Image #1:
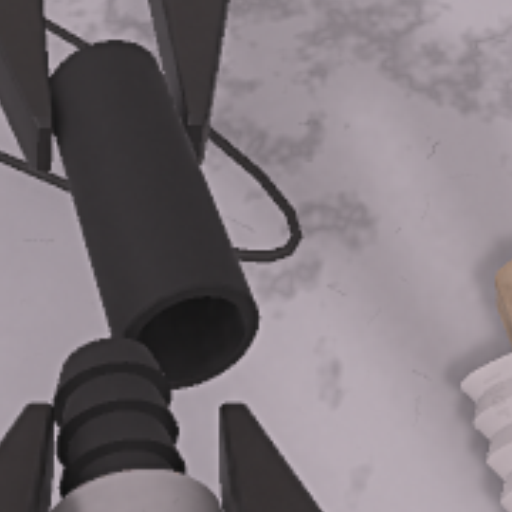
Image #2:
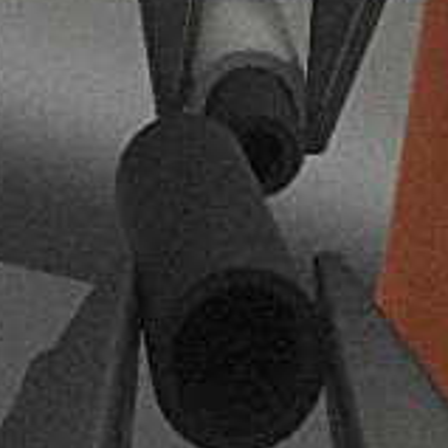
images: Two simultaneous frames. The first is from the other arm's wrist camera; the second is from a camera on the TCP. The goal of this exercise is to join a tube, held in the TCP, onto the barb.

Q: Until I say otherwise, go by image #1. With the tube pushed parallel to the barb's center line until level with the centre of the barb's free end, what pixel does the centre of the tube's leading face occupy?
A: (196, 369)

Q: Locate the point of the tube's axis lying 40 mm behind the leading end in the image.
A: (115, 121)

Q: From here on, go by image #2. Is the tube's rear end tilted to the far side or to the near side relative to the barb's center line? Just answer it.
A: far side

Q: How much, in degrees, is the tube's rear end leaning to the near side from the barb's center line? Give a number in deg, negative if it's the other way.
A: -2

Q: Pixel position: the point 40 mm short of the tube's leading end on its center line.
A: (228, 324)

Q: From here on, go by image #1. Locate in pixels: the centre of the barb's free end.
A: (107, 368)

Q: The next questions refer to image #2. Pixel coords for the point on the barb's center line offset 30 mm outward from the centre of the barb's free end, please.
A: (278, 244)

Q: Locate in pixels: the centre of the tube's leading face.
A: (182, 181)

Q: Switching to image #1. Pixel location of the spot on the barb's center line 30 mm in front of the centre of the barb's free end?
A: (80, 181)

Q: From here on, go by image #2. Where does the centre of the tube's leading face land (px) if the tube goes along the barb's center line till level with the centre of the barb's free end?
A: (181, 170)

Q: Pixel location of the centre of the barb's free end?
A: (259, 156)

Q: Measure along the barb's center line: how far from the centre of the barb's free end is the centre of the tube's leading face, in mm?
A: 4.3 mm

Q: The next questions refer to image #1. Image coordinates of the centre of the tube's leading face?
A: (190, 339)

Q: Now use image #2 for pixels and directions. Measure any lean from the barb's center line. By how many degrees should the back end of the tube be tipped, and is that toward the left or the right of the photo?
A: 6°, toward the left.
